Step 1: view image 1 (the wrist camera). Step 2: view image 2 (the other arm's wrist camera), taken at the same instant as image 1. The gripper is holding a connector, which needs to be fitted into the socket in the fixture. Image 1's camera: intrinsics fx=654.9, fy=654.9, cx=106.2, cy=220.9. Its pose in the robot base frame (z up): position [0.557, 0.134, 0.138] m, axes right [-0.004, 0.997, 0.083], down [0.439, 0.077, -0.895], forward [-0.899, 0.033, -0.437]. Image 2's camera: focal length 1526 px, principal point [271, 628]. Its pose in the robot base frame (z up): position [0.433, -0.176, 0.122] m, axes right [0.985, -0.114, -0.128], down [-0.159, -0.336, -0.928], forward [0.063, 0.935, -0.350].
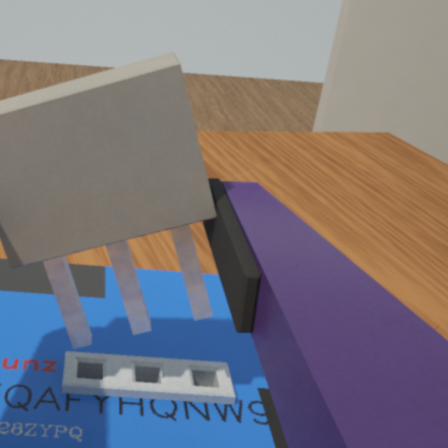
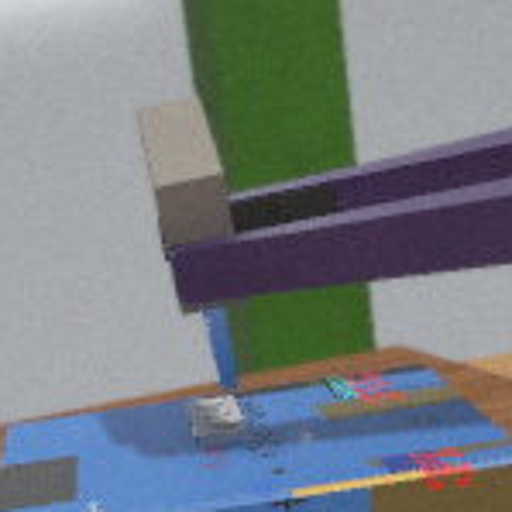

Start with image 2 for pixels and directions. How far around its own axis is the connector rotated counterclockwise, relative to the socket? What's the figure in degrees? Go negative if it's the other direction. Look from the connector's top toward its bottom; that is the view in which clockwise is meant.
0
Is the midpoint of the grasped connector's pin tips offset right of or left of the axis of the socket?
right
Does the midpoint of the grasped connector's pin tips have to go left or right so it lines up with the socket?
left
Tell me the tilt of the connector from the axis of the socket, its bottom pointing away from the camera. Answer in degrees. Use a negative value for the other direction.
+21
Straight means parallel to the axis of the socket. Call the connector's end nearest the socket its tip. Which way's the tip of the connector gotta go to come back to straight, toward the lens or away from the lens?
Toward
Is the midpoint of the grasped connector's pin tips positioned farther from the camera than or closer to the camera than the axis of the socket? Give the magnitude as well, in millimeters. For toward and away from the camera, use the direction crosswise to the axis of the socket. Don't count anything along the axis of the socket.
3 mm closer
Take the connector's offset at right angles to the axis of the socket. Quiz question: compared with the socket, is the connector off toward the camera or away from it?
Toward it
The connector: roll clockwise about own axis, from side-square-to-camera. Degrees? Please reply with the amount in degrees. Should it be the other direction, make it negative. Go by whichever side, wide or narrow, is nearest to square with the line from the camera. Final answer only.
-2
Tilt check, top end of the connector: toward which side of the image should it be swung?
Right
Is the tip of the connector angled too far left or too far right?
Too far right
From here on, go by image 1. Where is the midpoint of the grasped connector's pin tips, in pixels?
[142, 327]
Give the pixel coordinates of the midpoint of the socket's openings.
[148, 372]
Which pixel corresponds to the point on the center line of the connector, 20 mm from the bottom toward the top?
[114, 236]
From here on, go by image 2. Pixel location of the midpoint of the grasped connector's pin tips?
[221, 355]
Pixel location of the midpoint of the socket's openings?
[215, 413]
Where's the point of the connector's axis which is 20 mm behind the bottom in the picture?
[204, 270]
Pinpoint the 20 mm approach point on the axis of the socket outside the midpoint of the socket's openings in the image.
[202, 321]
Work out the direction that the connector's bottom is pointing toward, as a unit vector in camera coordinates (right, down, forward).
[0.16, 0.74, 0.66]
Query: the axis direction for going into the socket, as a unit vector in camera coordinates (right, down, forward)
[0.13, 0.93, 0.35]
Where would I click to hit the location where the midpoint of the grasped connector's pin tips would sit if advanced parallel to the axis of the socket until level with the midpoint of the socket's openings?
[230, 414]
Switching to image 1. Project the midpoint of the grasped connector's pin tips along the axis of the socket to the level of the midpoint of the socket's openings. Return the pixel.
[135, 380]
